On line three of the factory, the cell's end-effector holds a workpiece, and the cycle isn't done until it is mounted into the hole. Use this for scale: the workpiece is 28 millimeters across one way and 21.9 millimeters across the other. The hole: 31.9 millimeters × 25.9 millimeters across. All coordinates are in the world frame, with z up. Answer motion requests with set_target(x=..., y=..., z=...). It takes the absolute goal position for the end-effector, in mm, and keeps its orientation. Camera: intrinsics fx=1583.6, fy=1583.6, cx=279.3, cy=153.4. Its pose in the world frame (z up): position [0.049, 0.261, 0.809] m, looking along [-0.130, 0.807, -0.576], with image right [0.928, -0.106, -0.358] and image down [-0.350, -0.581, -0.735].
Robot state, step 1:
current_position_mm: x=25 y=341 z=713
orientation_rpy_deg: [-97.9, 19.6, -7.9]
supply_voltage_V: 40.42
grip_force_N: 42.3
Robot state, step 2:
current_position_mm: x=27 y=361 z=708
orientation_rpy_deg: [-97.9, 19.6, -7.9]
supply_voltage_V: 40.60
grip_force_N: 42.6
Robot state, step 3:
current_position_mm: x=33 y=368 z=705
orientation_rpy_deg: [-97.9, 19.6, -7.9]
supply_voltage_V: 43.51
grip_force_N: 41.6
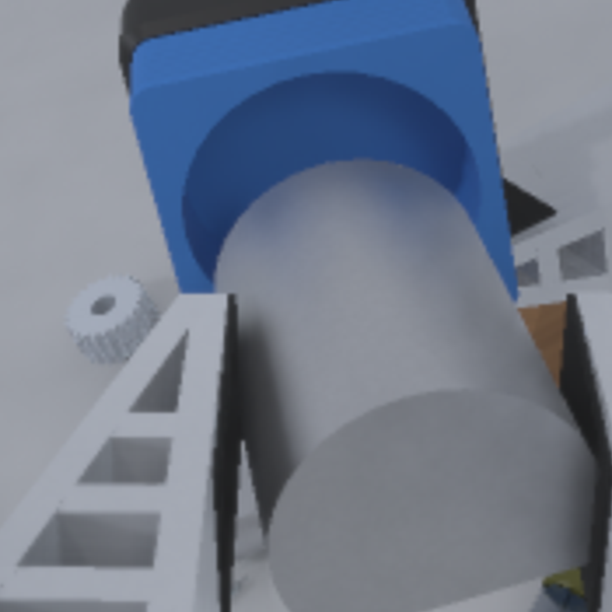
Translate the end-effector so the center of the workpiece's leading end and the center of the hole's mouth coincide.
set_target(x=33, y=377, z=708)
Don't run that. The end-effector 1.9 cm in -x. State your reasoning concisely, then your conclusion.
Now at x=33 y=368 z=705
Move by x=-19 y=0 z=0
x: 33 - 19 = 14
y: 368 + 0 = 368
z: 705 + 0 = 705
Final answer: set_target(x=14, y=368, z=705)
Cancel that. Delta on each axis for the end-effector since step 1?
x=8 y=27 z=-8
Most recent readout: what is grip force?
41.6 N
